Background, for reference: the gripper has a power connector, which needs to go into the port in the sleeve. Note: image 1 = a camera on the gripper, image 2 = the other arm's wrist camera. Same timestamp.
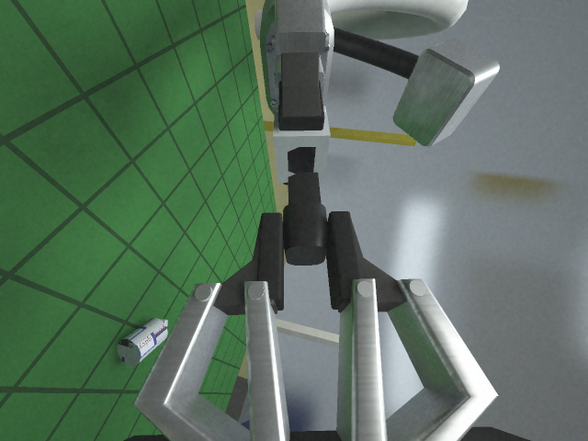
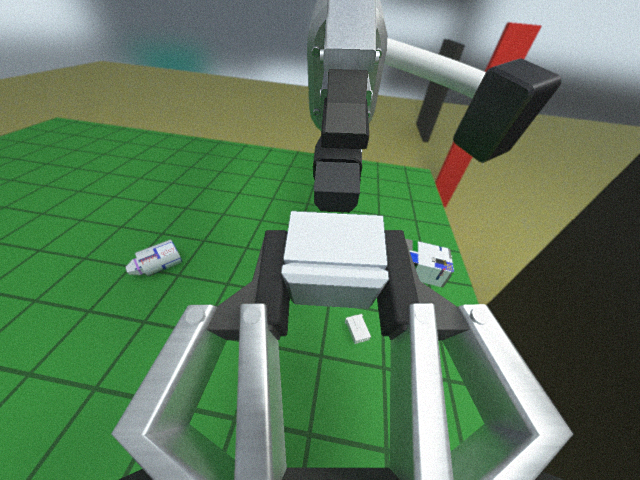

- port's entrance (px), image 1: (301, 161)
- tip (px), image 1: (302, 185)
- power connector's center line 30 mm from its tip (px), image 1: (305, 245)
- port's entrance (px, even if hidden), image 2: (334, 234)
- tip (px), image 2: (335, 202)
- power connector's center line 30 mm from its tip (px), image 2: (337, 153)
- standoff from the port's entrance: 1.52 cm
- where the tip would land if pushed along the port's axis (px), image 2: (334, 234)
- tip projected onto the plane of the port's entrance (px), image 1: (301, 161)

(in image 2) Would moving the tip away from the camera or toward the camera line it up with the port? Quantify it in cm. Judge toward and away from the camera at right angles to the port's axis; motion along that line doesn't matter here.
0.00 cm
